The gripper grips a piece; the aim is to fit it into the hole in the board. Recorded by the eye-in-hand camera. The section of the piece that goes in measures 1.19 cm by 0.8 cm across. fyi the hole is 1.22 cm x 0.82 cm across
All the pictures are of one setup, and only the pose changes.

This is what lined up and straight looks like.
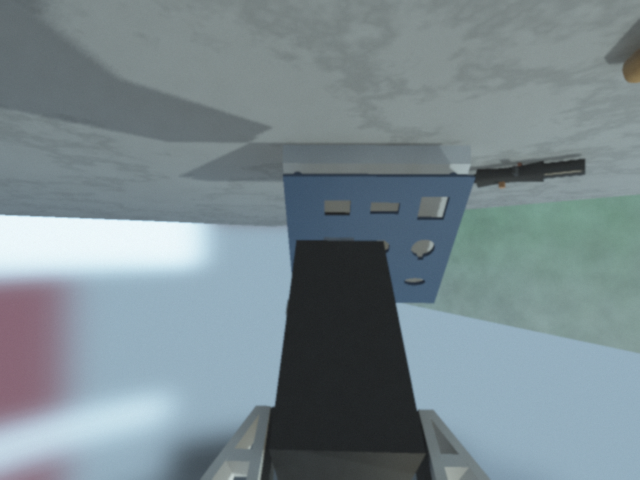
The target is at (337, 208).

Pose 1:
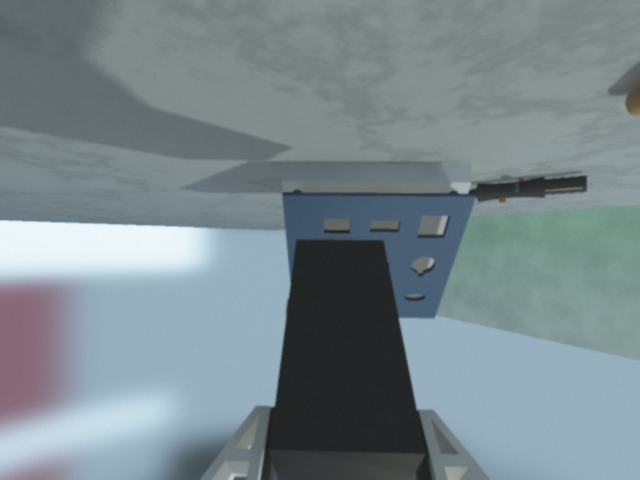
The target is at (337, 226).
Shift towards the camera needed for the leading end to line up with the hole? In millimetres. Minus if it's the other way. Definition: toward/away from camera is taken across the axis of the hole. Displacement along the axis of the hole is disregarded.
-6.2
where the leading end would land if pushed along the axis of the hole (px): (337, 215)

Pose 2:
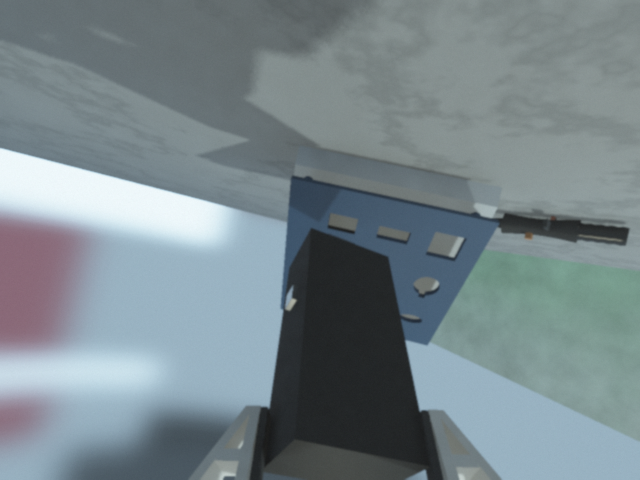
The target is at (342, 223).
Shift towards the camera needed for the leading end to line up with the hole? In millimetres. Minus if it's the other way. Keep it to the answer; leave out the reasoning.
1.7
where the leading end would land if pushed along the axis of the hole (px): (341, 227)

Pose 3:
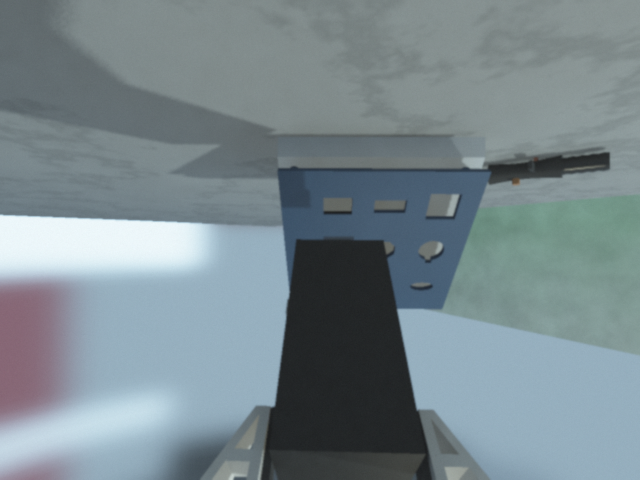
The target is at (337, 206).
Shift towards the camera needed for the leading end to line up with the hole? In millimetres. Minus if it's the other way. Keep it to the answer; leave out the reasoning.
7.9
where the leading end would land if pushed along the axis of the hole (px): (337, 221)

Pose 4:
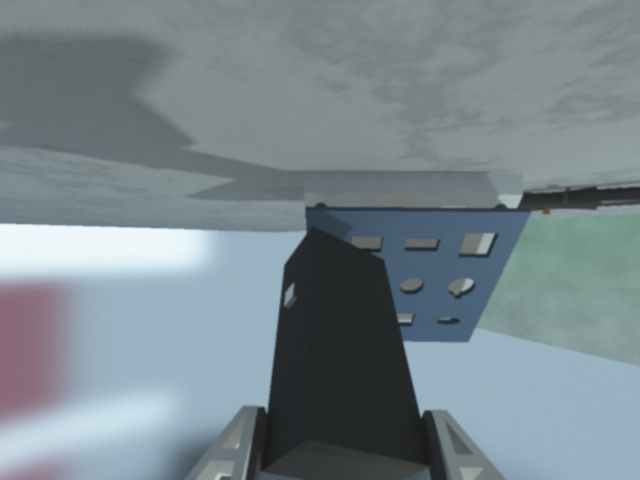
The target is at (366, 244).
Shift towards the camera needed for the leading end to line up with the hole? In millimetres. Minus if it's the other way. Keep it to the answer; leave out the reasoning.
-1.8
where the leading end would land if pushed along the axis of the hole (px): (332, 243)

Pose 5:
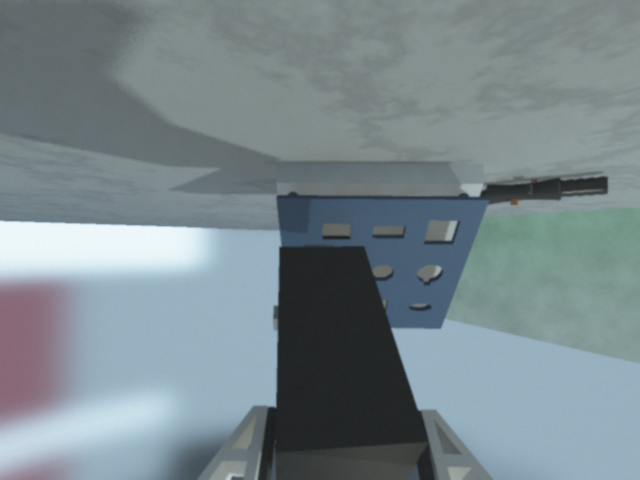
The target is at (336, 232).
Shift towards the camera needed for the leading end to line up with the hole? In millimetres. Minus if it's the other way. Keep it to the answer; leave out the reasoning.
3.1
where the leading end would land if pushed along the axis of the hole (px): (318, 237)

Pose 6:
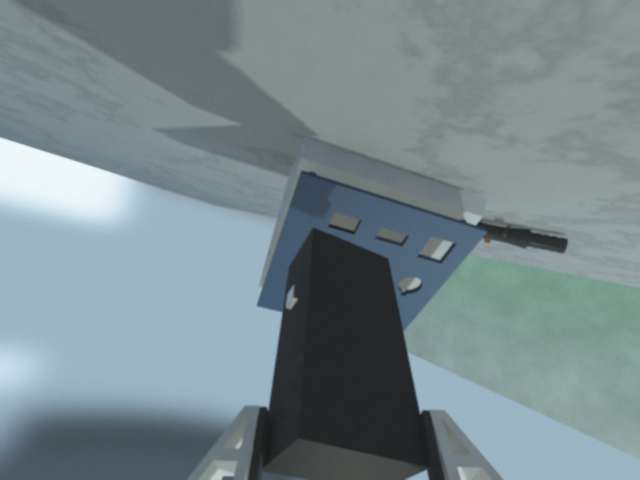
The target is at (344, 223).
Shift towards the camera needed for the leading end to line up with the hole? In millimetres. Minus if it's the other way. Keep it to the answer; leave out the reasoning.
2.6
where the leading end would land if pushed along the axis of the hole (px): (336, 228)

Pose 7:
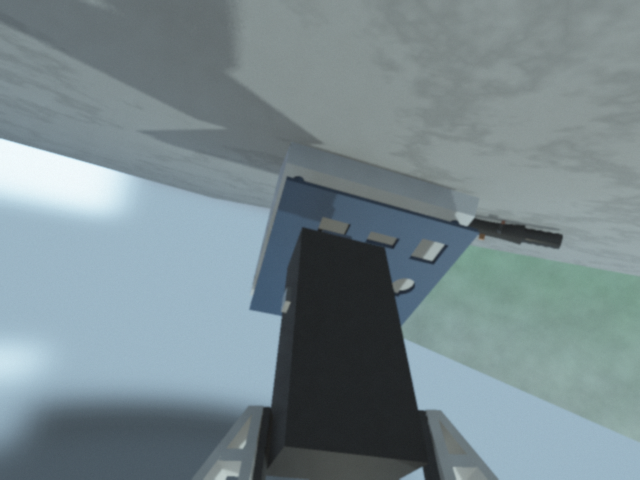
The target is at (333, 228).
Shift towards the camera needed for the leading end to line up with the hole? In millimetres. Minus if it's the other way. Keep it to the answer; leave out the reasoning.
0.0
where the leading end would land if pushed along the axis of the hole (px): (333, 228)
